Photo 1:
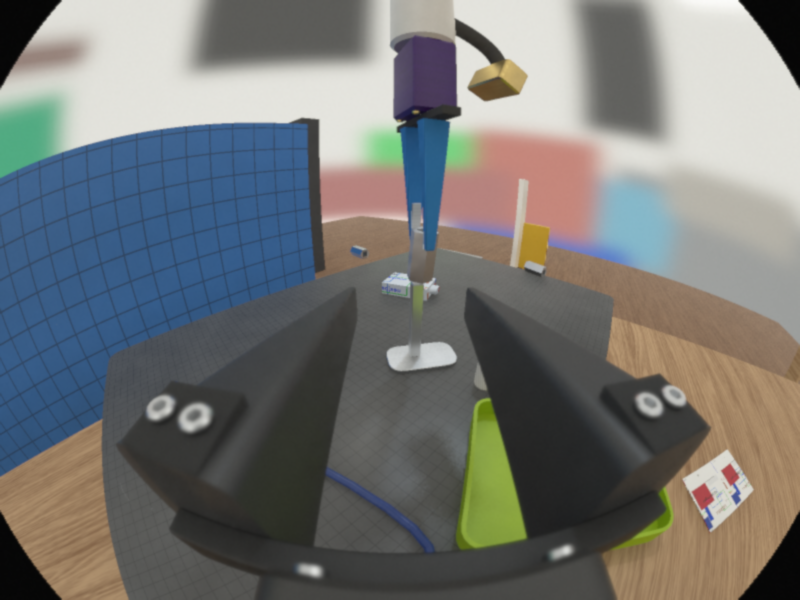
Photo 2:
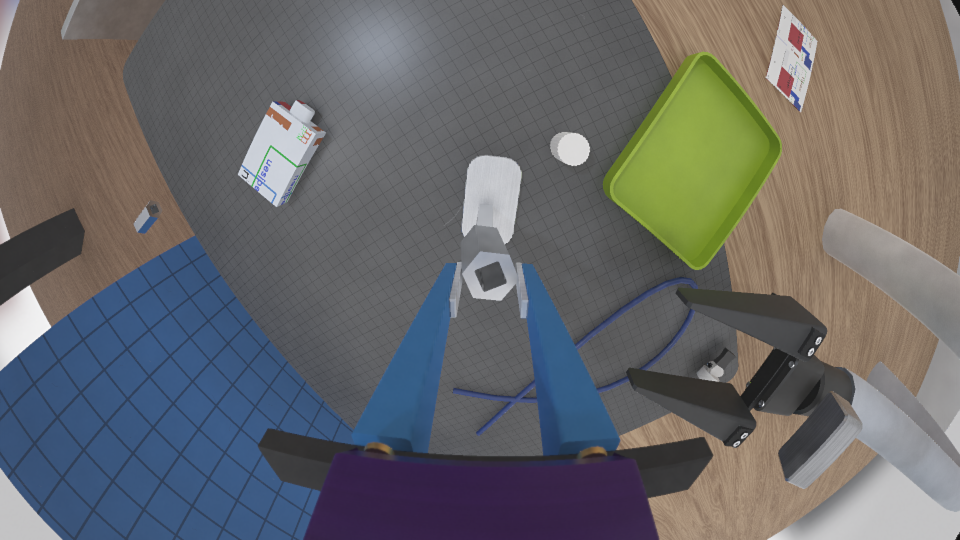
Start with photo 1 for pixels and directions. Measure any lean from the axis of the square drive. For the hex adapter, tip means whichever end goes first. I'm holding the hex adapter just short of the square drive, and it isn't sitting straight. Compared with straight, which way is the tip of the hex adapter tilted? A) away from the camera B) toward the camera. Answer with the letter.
A
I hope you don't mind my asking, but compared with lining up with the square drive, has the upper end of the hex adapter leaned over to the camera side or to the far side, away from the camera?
Camera side
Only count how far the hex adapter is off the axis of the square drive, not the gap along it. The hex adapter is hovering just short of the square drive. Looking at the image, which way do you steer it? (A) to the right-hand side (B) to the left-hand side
B
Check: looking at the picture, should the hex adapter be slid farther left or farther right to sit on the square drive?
Farther left
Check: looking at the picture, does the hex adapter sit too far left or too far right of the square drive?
Too far right
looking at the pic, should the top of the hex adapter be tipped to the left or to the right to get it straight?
left
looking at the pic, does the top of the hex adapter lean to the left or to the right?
right
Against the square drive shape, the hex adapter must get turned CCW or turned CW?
CW
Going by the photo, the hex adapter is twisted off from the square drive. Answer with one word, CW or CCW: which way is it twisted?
CCW
